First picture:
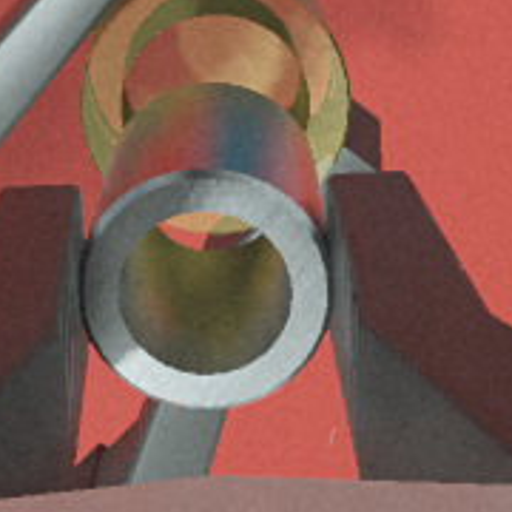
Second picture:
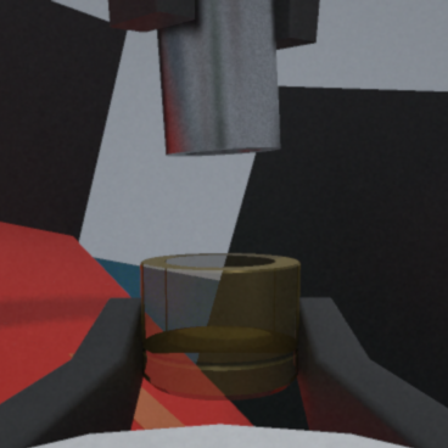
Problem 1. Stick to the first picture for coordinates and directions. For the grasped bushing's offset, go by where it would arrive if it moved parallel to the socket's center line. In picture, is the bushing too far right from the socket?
No

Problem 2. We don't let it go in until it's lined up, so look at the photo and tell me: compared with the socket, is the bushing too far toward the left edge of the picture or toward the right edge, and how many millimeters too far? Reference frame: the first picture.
Toward the left edge, 1.1 mm

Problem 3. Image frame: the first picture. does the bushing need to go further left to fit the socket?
no

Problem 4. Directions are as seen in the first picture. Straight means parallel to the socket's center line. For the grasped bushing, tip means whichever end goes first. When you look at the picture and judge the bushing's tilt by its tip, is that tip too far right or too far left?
The tip is too far right.

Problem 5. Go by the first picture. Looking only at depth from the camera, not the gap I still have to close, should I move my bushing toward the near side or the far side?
Toward the near side.

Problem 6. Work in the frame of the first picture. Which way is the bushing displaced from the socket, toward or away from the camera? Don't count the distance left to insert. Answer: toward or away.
away

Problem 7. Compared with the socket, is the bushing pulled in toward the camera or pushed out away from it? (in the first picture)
Pushed out

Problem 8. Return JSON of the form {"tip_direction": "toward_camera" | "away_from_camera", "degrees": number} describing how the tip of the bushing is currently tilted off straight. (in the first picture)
{"tip_direction": "away_from_camera", "degrees": 2}

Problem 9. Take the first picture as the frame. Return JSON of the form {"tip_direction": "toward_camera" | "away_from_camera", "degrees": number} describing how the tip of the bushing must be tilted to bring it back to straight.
{"tip_direction": "toward_camera", "degrees": 2}

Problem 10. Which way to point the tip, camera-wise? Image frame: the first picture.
Toward the camera.
